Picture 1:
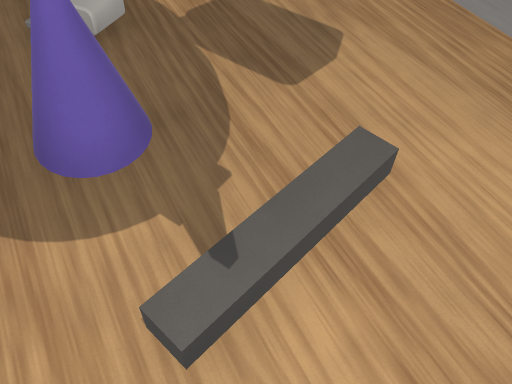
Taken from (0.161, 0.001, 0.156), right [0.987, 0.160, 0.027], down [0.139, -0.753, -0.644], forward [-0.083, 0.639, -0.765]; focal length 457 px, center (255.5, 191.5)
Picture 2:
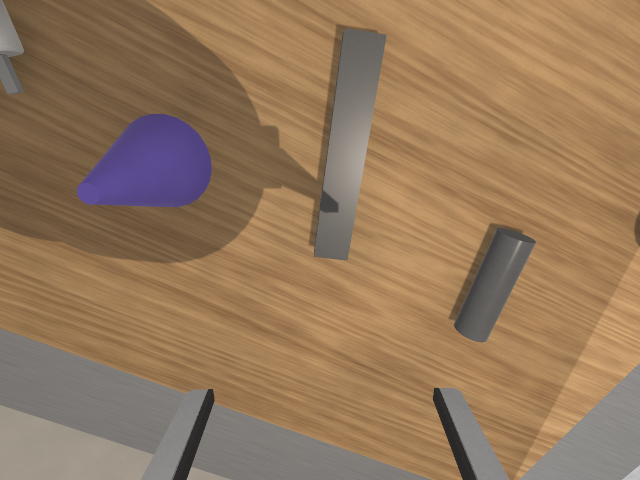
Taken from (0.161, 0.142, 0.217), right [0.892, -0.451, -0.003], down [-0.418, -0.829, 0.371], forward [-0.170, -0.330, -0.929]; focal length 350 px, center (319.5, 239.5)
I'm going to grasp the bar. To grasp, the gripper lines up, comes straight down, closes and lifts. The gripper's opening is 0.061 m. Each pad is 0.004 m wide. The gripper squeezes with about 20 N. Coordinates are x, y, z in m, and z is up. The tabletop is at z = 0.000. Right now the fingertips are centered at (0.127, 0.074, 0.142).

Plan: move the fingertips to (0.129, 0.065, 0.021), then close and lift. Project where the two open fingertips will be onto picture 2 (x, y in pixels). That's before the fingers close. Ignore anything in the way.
(281, 248) and (381, 247)

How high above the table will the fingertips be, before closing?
0.021 m

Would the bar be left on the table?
Yes.
